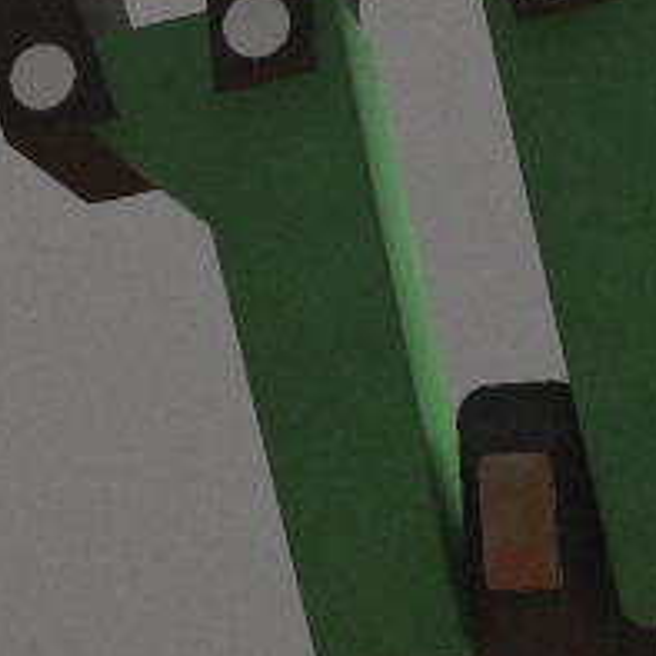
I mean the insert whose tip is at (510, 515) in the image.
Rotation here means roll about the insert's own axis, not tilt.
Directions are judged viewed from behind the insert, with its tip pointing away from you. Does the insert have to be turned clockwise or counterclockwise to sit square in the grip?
clockwise
